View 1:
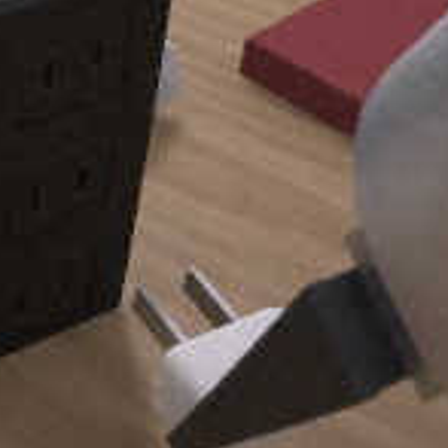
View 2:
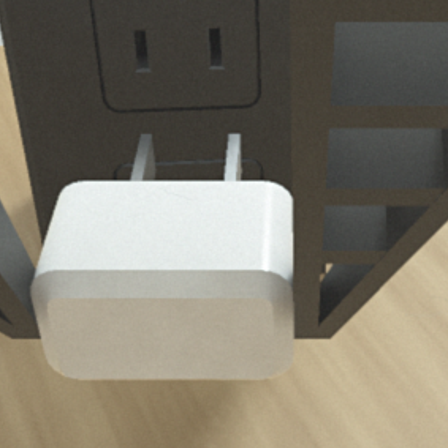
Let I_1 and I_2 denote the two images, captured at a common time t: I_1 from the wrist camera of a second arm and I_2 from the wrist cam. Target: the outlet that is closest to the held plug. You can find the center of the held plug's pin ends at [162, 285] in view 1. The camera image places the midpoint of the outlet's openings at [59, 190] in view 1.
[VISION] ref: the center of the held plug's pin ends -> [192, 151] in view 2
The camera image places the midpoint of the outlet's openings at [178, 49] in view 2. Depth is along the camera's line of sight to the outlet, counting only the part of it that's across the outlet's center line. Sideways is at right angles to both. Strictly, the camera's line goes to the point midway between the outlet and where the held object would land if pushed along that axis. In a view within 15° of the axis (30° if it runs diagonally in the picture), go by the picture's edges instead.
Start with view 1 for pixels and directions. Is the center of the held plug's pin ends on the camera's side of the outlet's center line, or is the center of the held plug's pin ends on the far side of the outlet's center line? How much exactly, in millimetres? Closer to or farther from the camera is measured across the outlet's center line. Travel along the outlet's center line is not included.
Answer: far side, 3.3 mm

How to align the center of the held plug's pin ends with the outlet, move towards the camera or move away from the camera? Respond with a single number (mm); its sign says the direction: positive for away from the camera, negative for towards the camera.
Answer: -3.3

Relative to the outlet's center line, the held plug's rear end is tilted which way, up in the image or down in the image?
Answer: down

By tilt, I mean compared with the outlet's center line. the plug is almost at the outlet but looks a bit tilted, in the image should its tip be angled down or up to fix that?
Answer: its tip should be angled down.
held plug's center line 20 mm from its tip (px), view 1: [216, 352]
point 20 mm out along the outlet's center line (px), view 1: [115, 242]
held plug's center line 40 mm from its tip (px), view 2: [165, 333]
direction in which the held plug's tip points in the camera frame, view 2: [0.00, -0.68, 0.73]
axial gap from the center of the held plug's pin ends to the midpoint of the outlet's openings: 33.6 mm
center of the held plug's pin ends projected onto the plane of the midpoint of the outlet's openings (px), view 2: [191, 63]
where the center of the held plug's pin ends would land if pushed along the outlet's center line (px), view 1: [66, 196]

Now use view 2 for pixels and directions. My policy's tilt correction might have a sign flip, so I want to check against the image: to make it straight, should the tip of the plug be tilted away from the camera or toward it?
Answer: The tip should be tilted away from the camera.
